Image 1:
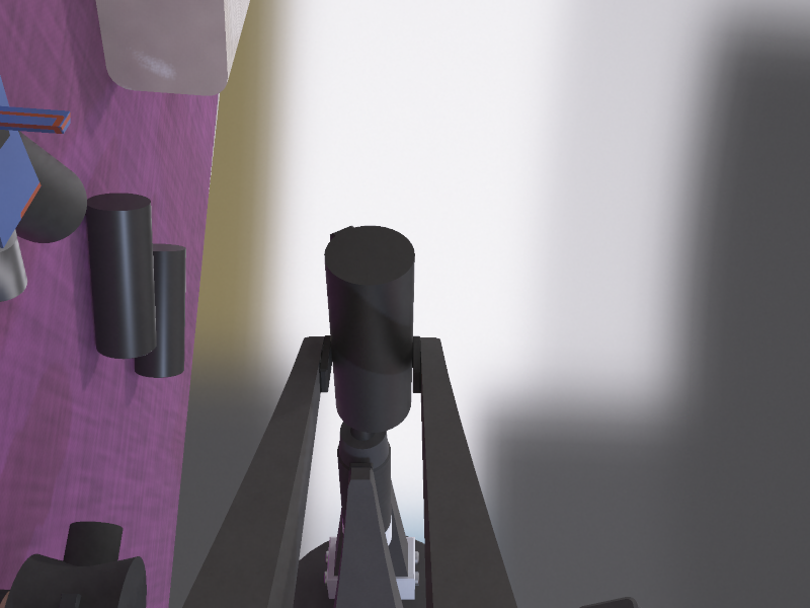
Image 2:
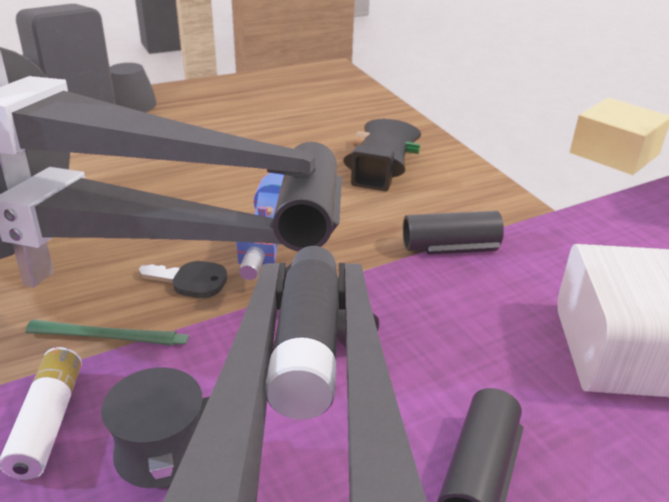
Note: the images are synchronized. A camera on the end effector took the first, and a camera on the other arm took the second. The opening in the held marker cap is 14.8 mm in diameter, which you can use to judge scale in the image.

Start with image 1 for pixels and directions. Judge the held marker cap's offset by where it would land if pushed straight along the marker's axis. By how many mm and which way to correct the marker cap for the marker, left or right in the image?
2.9 mm left

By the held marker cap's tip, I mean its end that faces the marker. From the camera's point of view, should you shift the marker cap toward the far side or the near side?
The far side

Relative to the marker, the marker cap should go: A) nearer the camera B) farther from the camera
B

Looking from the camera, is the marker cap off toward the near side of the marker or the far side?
Near side
